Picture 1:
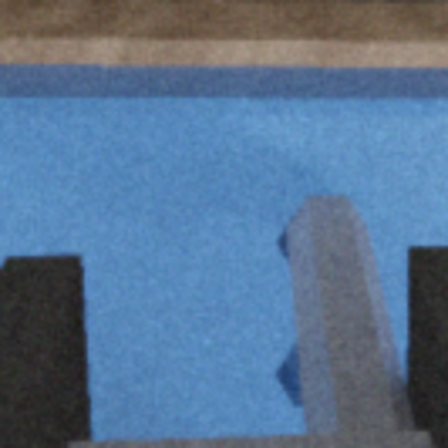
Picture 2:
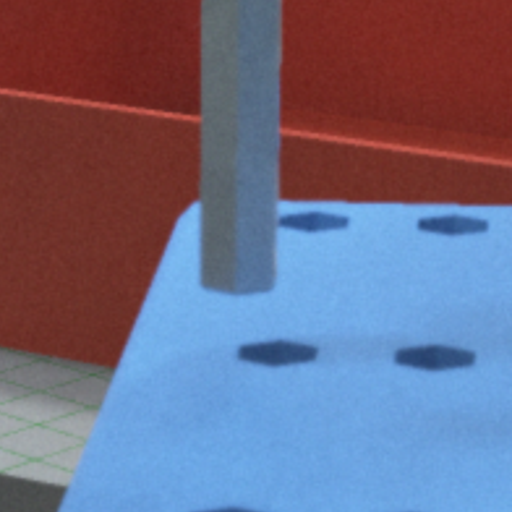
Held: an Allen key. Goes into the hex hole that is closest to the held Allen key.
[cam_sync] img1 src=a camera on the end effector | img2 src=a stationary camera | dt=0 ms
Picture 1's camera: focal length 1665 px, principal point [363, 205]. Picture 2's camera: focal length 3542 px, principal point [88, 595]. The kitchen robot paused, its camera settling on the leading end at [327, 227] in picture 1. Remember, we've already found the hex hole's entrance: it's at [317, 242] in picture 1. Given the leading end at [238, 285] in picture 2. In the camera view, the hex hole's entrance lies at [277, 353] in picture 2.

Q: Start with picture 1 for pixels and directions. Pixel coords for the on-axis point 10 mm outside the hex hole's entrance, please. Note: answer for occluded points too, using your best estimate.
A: [322, 272]
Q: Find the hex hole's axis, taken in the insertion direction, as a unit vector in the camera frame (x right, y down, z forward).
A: [-0.07, -0.29, 0.95]
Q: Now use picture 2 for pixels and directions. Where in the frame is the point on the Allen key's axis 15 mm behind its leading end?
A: [240, 139]
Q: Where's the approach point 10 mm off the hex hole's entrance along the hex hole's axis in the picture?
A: [278, 257]
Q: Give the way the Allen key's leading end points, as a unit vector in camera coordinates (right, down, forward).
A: [0.00, 0.93, 0.36]
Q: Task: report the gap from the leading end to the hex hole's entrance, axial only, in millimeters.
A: 7
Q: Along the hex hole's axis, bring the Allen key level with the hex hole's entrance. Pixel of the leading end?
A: [238, 350]
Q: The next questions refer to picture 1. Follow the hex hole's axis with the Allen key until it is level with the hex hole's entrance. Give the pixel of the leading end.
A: [323, 208]
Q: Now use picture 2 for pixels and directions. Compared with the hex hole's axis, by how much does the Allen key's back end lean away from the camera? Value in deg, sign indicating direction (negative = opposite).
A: 0
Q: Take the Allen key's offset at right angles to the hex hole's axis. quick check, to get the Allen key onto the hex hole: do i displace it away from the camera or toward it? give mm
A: toward the camera, 1 mm
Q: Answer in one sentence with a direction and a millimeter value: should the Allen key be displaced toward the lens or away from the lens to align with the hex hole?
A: It should be displaced 1 mm toward the lens.
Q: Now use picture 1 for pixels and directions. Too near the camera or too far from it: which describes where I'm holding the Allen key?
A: Too near the camera.
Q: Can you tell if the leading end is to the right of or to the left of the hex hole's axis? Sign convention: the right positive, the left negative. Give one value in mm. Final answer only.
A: 1
